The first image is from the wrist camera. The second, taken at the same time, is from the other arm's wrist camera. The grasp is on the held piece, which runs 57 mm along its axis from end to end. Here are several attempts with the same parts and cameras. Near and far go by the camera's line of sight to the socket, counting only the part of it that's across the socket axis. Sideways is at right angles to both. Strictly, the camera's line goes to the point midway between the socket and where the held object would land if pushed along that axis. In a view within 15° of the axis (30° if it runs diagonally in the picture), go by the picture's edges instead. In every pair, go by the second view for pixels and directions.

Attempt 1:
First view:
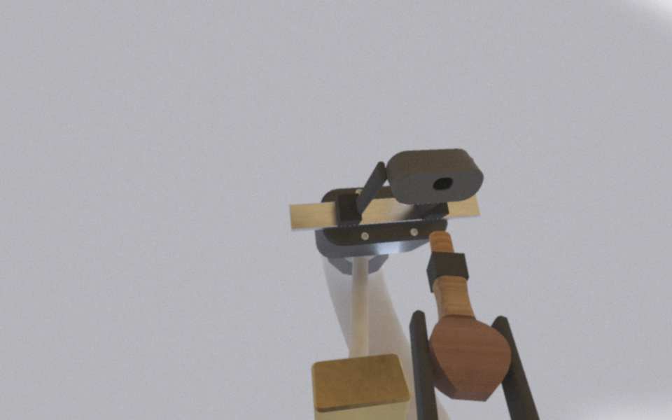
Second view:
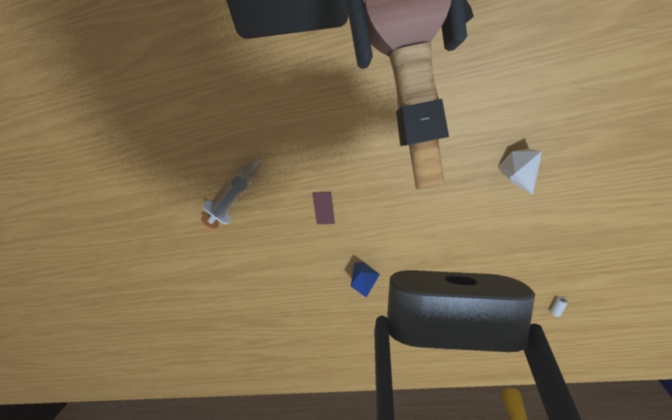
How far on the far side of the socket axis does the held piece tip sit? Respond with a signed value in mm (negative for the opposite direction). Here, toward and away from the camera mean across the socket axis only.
-5.1
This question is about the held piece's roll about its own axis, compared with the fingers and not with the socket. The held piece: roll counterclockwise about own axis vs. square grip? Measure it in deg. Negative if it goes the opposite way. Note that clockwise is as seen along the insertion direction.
0
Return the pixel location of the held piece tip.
[430, 186]
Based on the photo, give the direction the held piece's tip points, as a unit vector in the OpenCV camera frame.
[0.19, 0.97, 0.17]
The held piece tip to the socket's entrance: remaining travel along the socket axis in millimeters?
28.1 mm

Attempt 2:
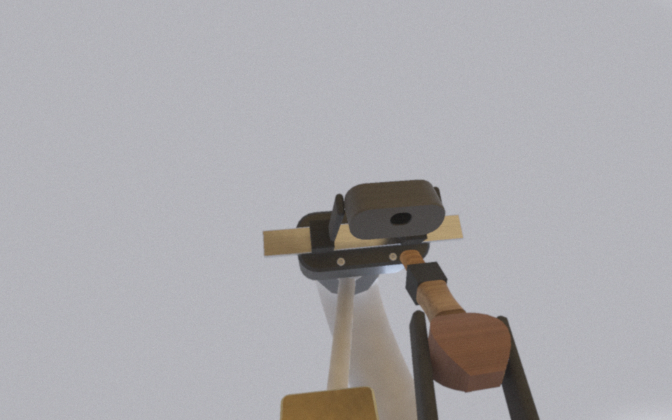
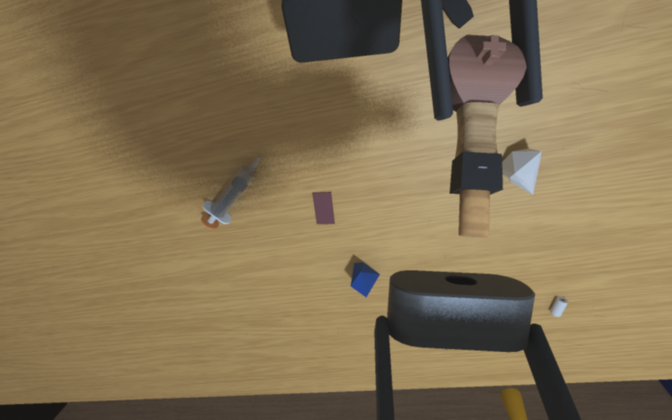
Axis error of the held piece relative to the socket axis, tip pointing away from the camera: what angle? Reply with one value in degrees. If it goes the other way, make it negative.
-16
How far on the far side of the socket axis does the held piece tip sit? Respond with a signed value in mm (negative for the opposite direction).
-5.4
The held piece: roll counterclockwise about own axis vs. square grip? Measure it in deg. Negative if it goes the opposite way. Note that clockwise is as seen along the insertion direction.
4
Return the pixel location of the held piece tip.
[473, 236]
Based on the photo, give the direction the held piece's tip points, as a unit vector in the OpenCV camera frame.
[-0.07, 0.99, -0.10]
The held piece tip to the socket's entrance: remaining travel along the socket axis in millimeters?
15.1 mm

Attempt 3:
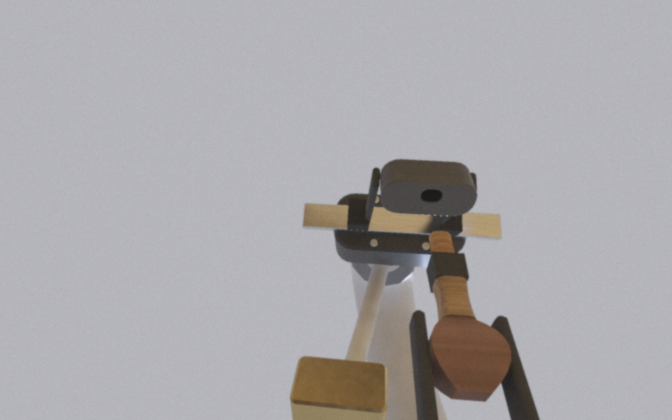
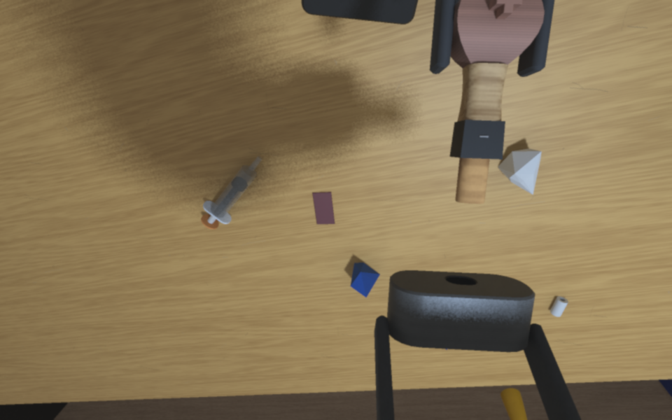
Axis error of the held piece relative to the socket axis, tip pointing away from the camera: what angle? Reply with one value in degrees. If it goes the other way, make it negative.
0
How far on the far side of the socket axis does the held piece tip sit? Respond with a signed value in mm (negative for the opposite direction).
0.0
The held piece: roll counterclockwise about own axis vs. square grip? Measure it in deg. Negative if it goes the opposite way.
0
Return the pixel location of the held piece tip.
[469, 202]
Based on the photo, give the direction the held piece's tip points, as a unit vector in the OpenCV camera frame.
[-0.04, 0.98, 0.19]
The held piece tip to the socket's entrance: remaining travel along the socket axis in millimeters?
23.9 mm
